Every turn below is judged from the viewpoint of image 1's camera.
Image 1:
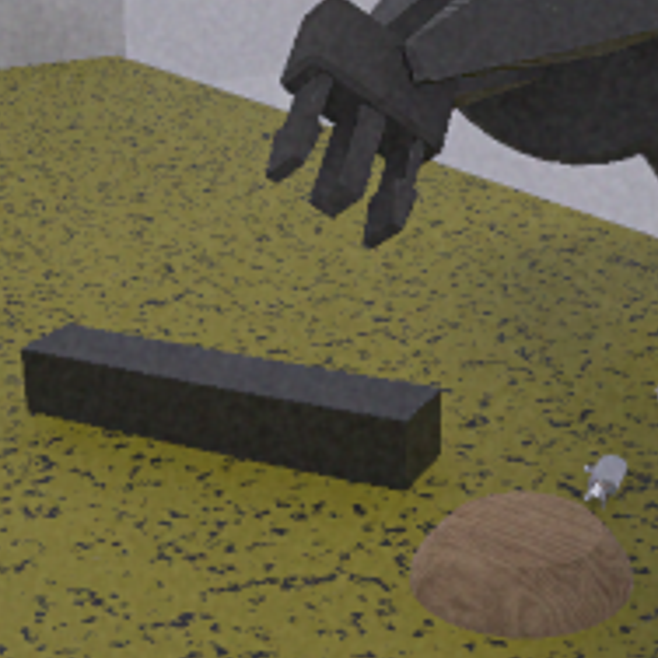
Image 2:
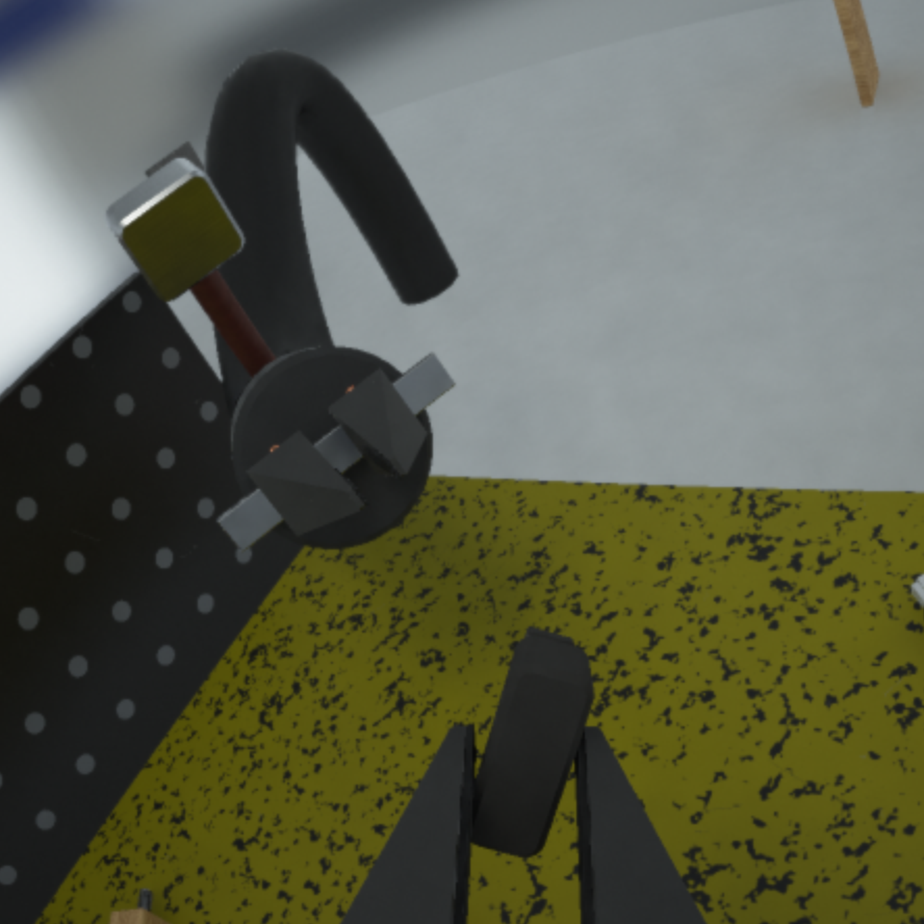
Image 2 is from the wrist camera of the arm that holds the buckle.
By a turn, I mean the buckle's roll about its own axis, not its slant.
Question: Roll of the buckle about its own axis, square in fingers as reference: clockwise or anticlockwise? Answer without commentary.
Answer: anticlockwise

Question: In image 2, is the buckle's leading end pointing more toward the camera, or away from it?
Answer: away

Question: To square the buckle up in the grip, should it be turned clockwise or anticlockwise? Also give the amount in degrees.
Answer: clockwise, 16 degrees
